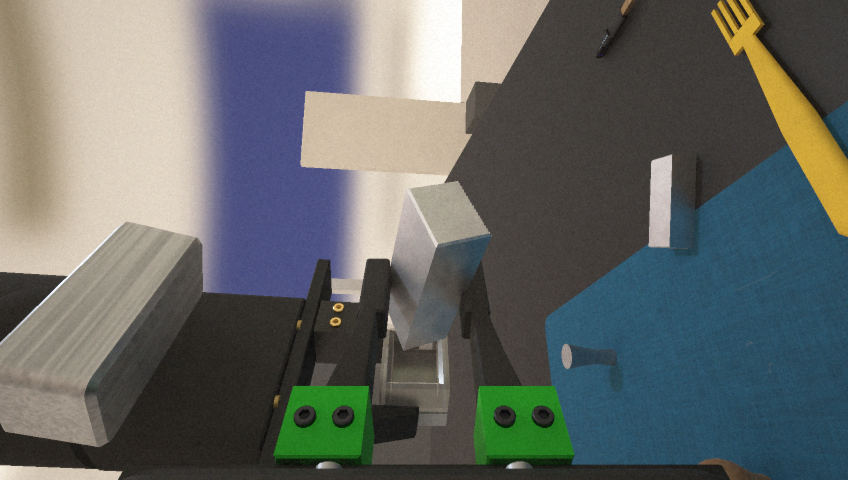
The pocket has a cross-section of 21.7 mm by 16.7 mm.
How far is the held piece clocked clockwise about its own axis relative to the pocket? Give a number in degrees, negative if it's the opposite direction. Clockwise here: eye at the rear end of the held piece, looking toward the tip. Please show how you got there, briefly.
Across its tip, its midline runs from (394, 324) to (432, 314)
Matched to the pocket, that would run from (393, 317) to (433, 321)
So it's rolled about 24° anticlockwise
=> -24
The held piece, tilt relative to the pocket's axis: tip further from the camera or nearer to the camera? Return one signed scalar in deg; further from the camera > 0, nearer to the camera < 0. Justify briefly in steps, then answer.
If it were straight, the held piece would be seen about 43° from end-on
It's seen about 31° from end-on
Its rear end leans 43 - 31 = 12° nearer to the camera, so its tip points further from the camera
=> 12
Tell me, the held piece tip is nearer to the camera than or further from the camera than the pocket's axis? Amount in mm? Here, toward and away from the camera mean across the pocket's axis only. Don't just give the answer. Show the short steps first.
Tip at (413, 319), pocket at (415, 354)
Gap along the axis ≈ 11.9 mm
Pushed straight in, it lands at (413, 341)
Its miss has a component of 12.6 px further from the camera
Scale that way ≈ 2.17 px/mm
Offset = 12.6 / 2.17 = 5.8 mm
=> 5.8 mm further
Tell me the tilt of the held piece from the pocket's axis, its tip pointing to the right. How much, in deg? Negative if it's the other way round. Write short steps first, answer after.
Tip at (413, 319)
50 mm back along its center line: (442, 227)
If it were straight, that would be at (416, 200)
The difference has a component of 26.4 px to the right
At about 3.56 px/mm, that's 26.4 / 3.56 = 7.4 mm
Its rear end leans asin(7.4 / 50) = 9° that way, so its tip points to the left
=> -9
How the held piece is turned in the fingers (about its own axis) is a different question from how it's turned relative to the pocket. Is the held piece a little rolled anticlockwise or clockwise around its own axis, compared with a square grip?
anticlockwise
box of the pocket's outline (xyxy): [390, 330, 439, 380]
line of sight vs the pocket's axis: 39°
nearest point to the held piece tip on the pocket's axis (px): (415, 332)
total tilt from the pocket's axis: 15°
